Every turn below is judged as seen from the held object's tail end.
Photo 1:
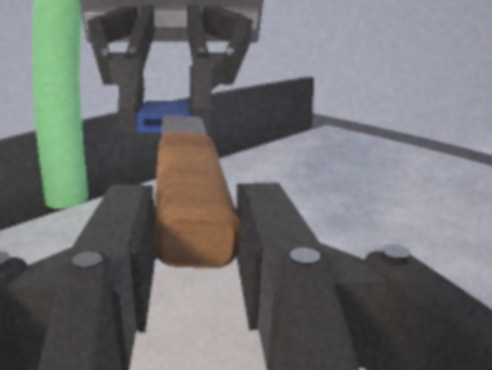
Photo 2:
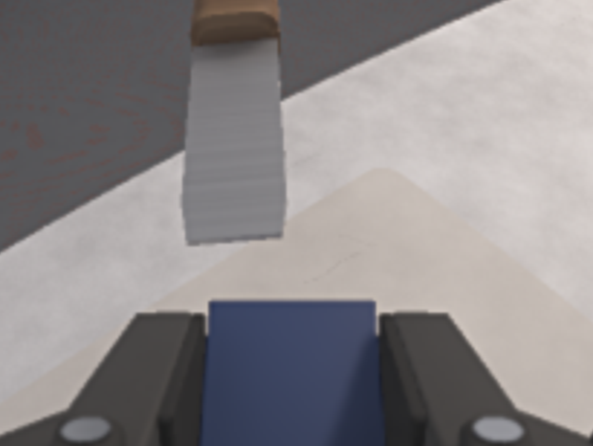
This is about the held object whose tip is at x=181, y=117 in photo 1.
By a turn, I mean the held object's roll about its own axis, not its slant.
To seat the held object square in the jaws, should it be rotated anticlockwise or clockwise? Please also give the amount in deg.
anticlockwise, 5°
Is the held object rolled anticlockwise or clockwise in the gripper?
clockwise
